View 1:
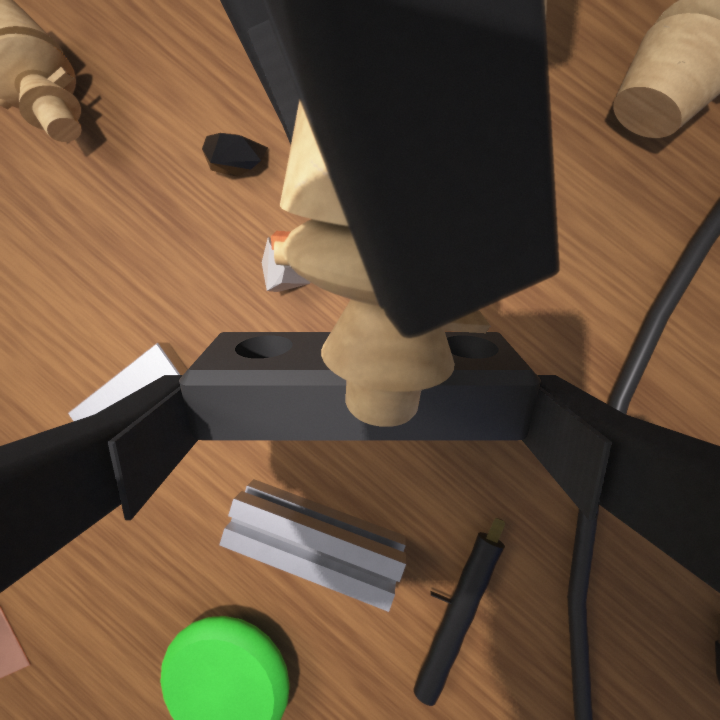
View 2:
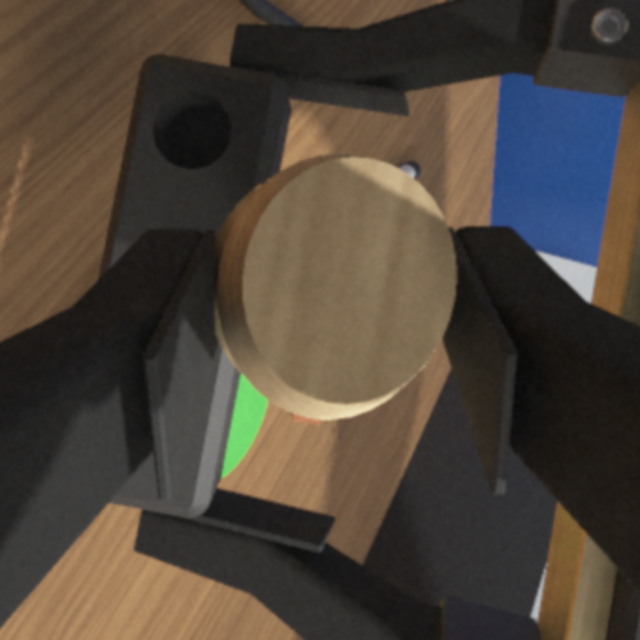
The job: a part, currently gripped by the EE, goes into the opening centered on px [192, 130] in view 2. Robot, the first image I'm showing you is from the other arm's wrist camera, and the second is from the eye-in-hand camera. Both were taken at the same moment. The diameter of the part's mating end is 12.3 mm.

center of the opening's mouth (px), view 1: [469, 346]
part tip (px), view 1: [381, 404]
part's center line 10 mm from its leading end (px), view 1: [387, 352]
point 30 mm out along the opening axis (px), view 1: [489, 206]
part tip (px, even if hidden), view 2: [319, 288]
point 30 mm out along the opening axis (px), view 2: [144, 85]
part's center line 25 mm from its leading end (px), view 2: [330, 284]
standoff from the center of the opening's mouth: 1 mm
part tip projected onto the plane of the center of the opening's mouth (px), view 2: [319, 288]
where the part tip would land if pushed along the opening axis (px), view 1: [381, 407]

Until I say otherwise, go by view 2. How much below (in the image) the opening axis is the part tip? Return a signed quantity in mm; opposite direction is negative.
26

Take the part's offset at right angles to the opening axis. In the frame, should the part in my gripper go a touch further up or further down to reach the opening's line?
up

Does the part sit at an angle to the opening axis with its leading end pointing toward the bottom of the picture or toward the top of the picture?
down

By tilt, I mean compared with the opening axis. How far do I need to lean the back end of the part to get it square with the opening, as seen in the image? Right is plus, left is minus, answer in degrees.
-4°

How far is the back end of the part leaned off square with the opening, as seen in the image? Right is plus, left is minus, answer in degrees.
4°
